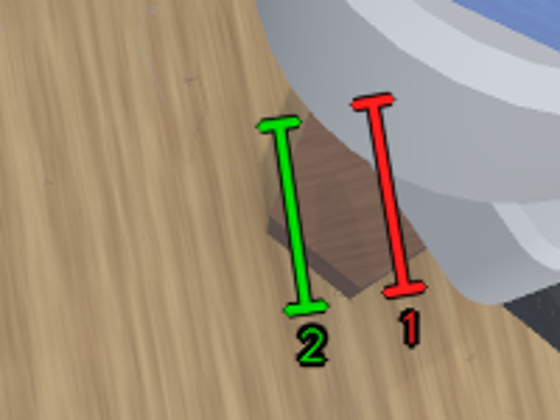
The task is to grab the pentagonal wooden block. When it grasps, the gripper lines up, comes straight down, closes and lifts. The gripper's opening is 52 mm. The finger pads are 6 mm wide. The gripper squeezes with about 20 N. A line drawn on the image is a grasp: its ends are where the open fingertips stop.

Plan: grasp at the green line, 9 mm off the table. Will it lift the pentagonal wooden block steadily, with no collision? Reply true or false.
false
